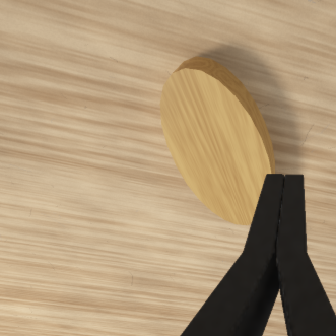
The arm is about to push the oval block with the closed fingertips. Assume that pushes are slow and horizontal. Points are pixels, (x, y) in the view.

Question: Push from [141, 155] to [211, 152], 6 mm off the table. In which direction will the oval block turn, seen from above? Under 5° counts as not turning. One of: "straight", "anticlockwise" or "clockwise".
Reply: straight

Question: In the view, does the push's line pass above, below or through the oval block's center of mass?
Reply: Through it

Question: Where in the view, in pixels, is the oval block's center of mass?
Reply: [225, 153]

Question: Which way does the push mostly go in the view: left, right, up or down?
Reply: right
